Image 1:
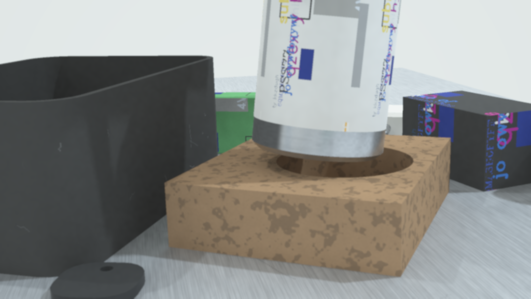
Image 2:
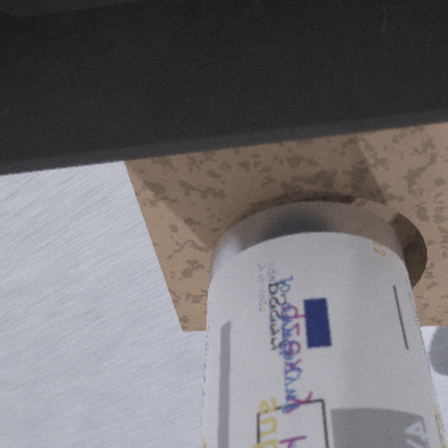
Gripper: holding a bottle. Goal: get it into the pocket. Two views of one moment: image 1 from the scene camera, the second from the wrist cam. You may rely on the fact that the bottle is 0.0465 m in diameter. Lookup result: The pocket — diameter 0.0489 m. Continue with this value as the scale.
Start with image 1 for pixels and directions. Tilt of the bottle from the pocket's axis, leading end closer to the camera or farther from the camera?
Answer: Closer
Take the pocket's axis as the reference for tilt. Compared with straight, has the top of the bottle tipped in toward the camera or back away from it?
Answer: It has tipped 4 degrees back away from the camera.
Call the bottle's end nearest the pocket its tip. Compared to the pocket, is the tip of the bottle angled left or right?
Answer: Left.
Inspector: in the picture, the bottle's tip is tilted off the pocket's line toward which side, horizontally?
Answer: Left
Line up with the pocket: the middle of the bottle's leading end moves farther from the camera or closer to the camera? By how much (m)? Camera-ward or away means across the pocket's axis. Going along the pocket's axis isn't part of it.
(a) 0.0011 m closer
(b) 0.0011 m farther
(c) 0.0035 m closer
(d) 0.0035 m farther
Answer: d
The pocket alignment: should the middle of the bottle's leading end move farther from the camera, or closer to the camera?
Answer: Farther
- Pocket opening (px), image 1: x=344, y=159
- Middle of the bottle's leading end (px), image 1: x=316, y=149
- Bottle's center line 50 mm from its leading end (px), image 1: x=331, y=6
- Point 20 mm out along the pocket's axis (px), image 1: x=343, y=104
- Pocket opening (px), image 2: x=333, y=261
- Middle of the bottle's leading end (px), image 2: x=306, y=255
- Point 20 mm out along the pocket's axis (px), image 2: x=333, y=329
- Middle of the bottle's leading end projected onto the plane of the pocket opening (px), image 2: x=306, y=241
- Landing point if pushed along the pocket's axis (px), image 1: x=316, y=162
